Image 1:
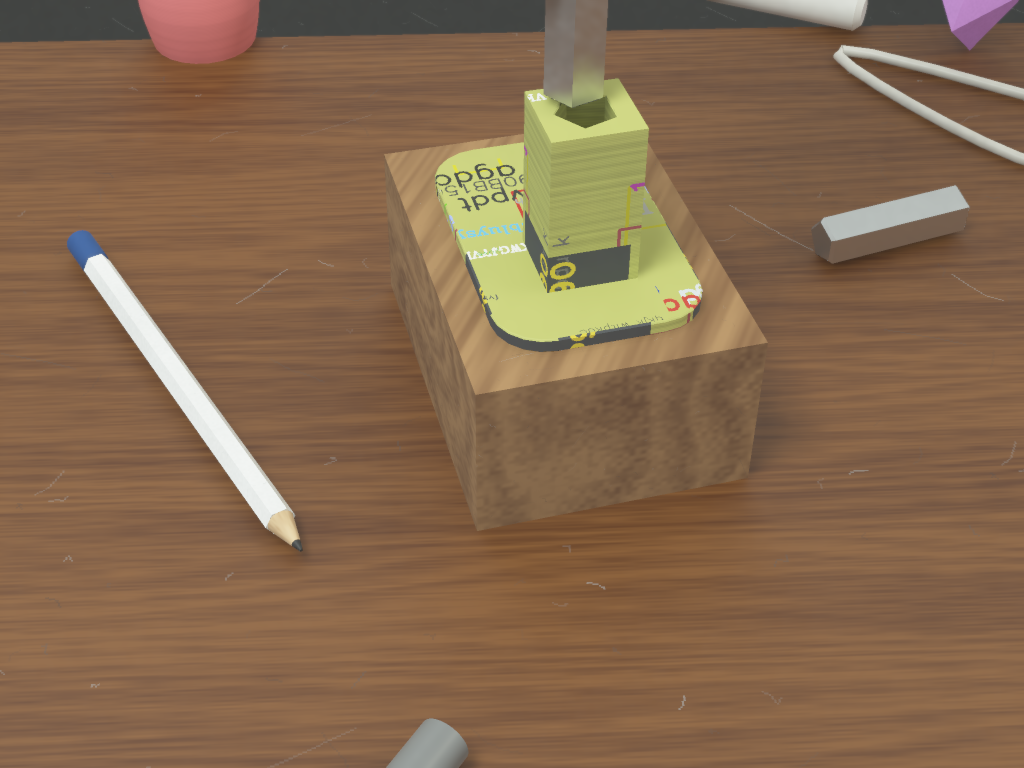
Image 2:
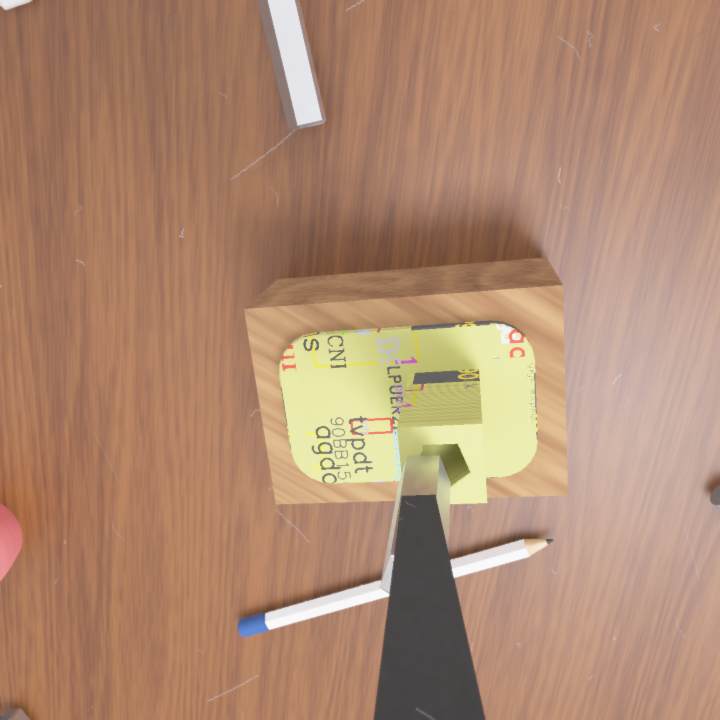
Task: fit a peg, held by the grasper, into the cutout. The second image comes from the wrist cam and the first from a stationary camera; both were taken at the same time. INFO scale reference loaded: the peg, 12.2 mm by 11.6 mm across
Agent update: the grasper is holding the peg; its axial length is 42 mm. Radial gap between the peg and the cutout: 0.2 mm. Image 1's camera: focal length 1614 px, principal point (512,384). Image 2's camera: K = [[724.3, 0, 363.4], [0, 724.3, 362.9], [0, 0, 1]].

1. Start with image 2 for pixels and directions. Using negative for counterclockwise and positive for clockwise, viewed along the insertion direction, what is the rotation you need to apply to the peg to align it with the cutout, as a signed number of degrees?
-2°
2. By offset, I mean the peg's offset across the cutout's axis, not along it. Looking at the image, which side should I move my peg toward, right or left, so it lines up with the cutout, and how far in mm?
Right, 4.0 mm
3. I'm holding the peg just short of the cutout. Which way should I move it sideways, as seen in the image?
Right.
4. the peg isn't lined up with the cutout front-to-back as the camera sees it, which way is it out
back, away from the camera
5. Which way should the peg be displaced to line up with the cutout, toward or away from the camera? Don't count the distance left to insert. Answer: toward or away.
toward
